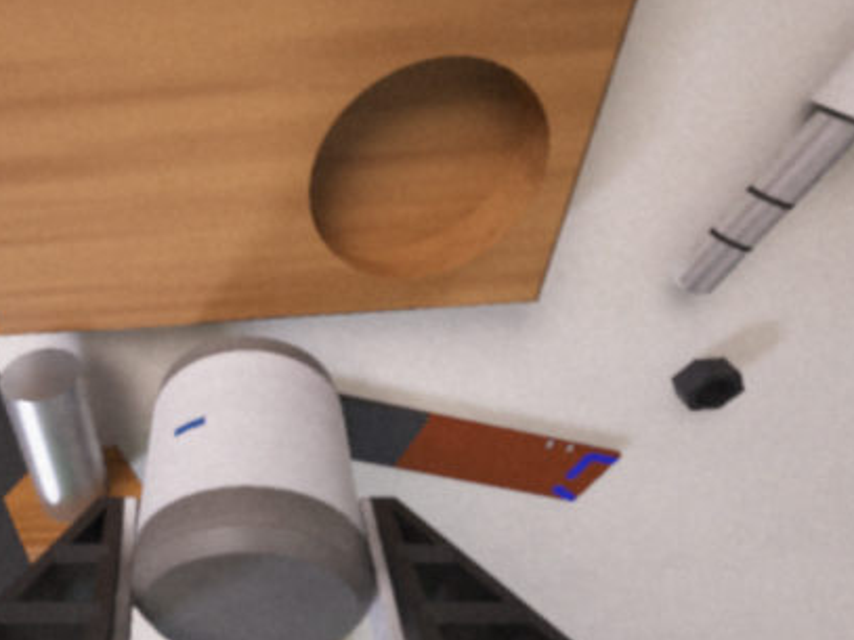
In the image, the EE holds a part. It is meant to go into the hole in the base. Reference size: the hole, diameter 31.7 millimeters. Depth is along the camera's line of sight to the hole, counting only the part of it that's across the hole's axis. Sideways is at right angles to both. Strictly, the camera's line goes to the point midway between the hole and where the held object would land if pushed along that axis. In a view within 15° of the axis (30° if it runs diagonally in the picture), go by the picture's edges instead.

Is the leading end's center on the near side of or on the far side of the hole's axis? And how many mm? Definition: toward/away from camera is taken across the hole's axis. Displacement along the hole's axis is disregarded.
far side, 28.1 mm
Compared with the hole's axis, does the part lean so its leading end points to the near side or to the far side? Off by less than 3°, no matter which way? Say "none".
none
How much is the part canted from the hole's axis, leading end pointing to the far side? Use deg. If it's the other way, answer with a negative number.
1
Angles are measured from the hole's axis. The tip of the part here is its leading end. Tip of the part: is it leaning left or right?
Right.
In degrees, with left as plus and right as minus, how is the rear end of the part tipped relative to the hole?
+3°
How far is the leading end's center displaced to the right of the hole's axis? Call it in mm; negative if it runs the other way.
-34.5
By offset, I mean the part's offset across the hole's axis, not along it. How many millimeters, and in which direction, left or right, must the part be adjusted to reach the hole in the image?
34.5 mm, right
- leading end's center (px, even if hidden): (246,399)
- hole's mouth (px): (426,180)
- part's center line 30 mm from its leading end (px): (249,554)
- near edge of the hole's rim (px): (408,64)
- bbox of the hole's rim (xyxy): [309, 55, 549, 278]
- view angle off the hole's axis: 31°
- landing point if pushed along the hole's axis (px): (245,389)
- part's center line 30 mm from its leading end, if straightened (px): (262,555)
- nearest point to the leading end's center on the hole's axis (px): (431,188)
